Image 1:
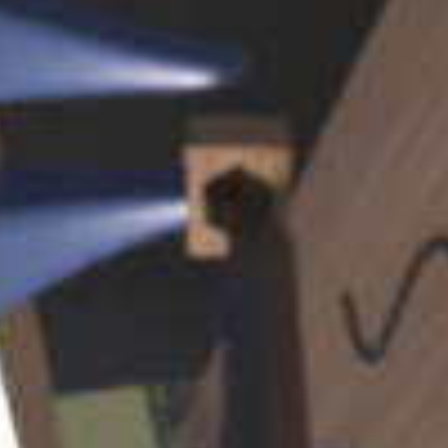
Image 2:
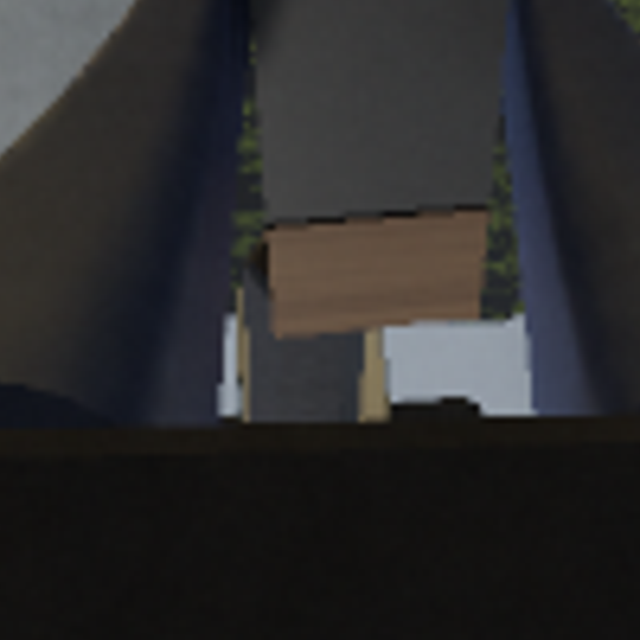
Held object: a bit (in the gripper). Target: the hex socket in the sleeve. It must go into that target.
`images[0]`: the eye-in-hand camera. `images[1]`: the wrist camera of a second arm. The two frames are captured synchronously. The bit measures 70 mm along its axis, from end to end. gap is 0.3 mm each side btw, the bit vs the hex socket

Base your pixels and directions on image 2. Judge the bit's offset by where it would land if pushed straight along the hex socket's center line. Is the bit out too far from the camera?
Yes

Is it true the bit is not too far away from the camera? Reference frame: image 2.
No

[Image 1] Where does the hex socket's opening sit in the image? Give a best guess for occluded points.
[238, 203]

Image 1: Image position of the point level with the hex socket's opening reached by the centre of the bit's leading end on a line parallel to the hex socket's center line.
[259, 235]

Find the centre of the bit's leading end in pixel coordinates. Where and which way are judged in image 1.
[259, 247]

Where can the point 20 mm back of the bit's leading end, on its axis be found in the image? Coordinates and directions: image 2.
[304, 394]

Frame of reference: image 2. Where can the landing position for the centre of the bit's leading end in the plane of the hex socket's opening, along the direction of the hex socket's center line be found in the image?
[307, 225]

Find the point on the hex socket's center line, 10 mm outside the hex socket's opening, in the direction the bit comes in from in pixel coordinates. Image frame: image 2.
[367, 327]

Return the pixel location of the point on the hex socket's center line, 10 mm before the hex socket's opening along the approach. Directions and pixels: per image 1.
[237, 234]

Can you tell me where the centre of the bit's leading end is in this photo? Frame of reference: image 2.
[308, 256]

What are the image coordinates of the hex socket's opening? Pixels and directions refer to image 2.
[368, 251]

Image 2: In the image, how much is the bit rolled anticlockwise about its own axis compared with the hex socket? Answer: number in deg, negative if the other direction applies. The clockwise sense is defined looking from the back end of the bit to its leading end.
-1

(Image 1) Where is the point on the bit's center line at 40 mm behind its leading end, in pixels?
[263, 426]
